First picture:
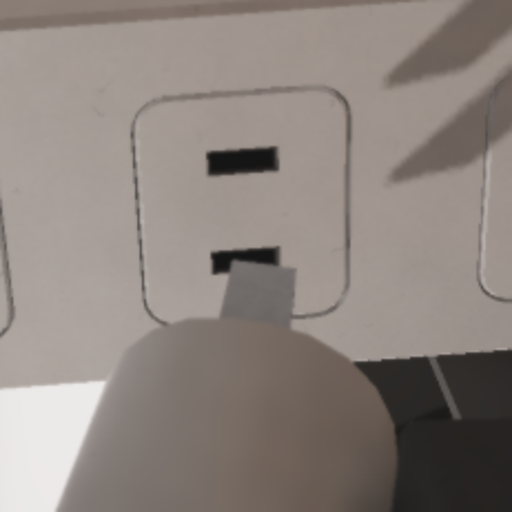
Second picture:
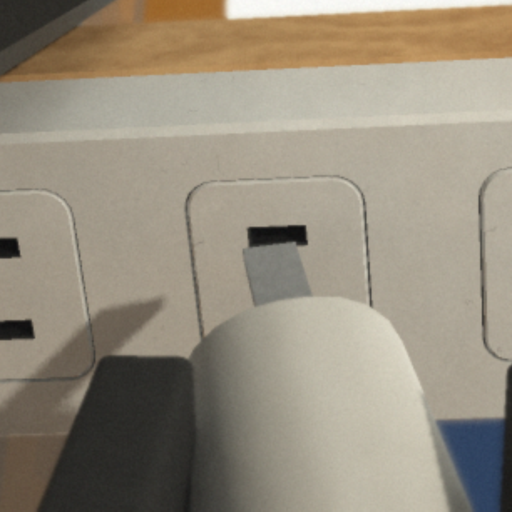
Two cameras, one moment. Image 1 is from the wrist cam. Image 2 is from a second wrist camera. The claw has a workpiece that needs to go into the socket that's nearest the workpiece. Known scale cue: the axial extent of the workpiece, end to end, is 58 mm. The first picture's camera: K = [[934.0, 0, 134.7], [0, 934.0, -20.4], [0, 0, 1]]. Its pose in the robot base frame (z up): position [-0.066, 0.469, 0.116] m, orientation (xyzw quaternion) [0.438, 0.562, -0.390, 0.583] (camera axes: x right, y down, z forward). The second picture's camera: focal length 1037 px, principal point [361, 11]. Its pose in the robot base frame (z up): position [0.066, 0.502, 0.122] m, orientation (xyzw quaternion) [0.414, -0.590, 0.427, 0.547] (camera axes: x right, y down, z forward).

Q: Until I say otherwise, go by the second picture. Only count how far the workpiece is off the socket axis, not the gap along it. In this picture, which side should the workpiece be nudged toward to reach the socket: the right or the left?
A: It should be nudged toward the right.

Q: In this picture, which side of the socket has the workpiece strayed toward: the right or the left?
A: It has strayed toward the left.

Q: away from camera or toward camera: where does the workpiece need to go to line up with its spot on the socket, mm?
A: away from camera, 5.4 mm

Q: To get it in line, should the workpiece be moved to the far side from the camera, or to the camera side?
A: To the far side from the camera, 5.4 mm.

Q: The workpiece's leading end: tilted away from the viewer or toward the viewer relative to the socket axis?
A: toward

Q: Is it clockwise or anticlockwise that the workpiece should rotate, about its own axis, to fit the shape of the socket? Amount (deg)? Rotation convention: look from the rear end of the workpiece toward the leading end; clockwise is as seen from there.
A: anticlockwise, 4°

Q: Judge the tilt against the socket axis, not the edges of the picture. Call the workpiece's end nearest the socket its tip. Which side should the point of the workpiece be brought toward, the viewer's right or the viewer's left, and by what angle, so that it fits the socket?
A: The viewer's right, 15°

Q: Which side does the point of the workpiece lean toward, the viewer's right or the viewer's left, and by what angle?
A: The viewer's left, 15°
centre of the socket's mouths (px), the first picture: [244, 211]
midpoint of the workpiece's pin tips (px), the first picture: [261, 325]
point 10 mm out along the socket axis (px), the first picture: [259, 265]
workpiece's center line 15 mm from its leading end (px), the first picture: [245, 427]
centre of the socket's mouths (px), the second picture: [281, 278]
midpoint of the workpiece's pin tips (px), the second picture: [269, 292]
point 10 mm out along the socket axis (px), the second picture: [273, 321]
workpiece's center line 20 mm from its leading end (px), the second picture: [299, 408]
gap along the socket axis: 12.2 mm
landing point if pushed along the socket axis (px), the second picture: [279, 242]
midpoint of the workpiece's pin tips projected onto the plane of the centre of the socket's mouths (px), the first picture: [243, 254]

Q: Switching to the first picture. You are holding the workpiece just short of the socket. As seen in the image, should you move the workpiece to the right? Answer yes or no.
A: Yes

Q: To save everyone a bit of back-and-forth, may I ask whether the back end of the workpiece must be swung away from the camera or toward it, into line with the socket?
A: Away

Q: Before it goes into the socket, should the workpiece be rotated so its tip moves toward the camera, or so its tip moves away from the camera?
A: It should be rotated so its tip moves toward the camera.
